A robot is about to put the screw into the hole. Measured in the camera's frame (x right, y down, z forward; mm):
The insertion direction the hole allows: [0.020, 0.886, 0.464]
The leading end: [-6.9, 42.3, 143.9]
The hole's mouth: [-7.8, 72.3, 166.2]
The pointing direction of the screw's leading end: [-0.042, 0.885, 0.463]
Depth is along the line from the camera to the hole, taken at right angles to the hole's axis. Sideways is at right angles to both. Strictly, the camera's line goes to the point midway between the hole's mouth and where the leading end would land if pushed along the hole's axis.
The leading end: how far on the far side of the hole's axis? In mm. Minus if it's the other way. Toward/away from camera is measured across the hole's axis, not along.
-6.0

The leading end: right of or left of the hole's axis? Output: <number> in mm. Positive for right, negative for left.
1.1

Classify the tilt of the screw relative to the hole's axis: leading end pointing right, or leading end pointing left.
left
